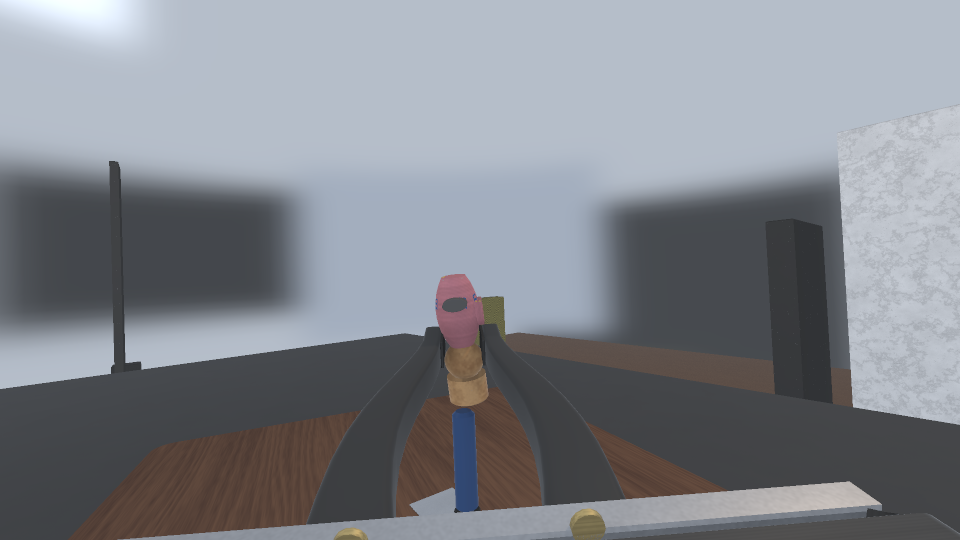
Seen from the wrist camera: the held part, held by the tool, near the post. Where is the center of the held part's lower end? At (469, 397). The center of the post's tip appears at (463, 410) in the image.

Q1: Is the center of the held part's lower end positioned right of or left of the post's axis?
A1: right
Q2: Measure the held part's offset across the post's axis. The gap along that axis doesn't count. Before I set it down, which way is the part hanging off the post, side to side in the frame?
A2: Right
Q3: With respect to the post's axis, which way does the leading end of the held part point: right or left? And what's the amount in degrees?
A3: 5 degrees right
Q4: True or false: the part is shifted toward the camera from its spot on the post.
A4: False
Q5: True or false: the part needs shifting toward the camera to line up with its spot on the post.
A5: True
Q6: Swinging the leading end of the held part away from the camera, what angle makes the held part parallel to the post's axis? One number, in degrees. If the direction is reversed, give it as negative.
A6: -8
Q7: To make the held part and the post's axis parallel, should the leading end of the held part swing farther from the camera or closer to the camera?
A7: closer
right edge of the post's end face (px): (471, 410)
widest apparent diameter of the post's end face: 16 px
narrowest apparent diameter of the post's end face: 5 px
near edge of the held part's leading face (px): (470, 406)
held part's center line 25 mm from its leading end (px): (461, 340)
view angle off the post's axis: 72 degrees
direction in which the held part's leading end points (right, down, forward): [0.12, 0.98, 0.13]
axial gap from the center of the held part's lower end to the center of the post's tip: 4.5 mm
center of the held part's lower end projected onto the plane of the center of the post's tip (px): (469, 408)
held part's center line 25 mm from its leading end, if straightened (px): (466, 337)
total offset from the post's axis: 3.8 mm
